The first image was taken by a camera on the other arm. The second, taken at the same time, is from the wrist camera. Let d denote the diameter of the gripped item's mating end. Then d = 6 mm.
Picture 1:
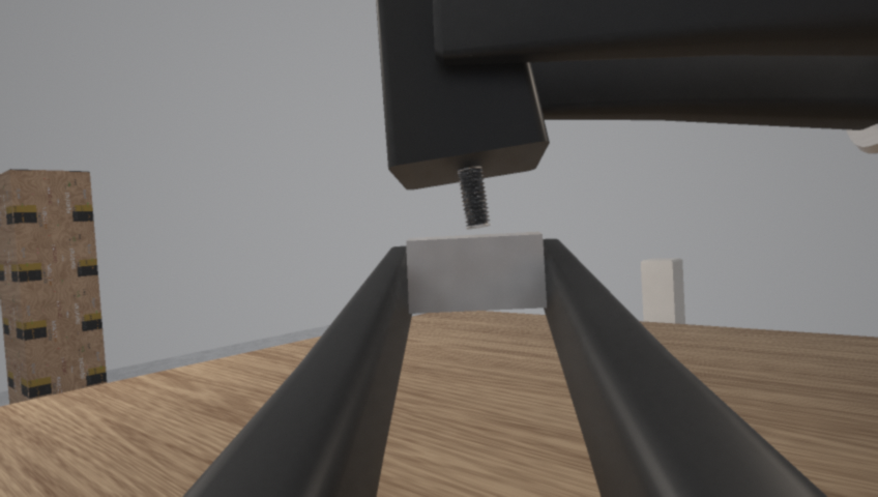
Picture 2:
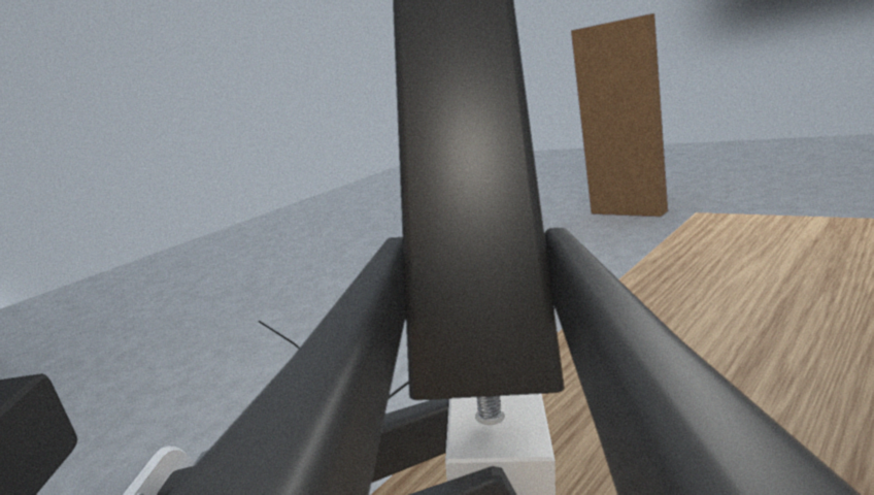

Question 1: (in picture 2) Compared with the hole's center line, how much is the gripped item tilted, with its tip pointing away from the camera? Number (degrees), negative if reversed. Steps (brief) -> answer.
If it were straight, the gripped item would be seen about 55° from end-on
It's seen about 61° from end-on
Its rear end leans 61 - 55 = 6° farther from the camera, so its tip points closer to the camera
Final answer: -6
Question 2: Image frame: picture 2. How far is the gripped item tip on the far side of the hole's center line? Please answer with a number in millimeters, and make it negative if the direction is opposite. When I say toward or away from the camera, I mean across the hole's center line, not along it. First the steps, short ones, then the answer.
Picture 2: tip at [489, 414], hole at [489, 416]
Picture 1: tip at [478, 227], hole at [465, 239]
Let g be the gap along the axis, d the offset away from picture 2's camera, and s the offset to the right in picture 2
s ≈ 0.0 mm
In picture 2 it looks 0.3 mm out along the axis: 0.81 g + 0.58 d = 0.3
In picture 1 it looks 3.2 mm across the axis (right is positive): -1.0 d + 0.01 s = 3.2
Solving: g = 2.7 mm, d = -3.2 mm
Final answer: -3.2
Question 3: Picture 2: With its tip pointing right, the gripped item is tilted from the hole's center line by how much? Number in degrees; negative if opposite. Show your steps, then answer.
Tip at [489, 414]
50 mm back along its center line: [472, 214]
If it were straight, that would be at [479, 219]
The difference has a component of 6.4 px left
At about 4.52 px/mm, that's 6.4 / 4.52 = 1.4 mm
Its rear end leans asin(1.4 / 50) = 2° that way, so its tip points right
Final answer: +2
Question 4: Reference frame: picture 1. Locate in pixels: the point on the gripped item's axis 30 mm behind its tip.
[458, 99]
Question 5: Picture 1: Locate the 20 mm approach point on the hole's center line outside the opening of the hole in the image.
[461, 153]
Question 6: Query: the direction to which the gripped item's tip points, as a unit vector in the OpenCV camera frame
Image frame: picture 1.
[0.15, 0.99, -0.05]
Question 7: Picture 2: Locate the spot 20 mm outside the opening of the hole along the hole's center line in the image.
[486, 345]
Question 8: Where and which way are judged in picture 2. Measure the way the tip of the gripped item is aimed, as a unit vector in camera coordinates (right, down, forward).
[0.10, 0.97, 0.22]
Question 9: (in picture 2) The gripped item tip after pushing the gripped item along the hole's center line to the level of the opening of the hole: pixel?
[490, 423]
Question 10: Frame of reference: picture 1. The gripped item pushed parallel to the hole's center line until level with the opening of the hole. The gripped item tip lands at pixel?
[479, 238]
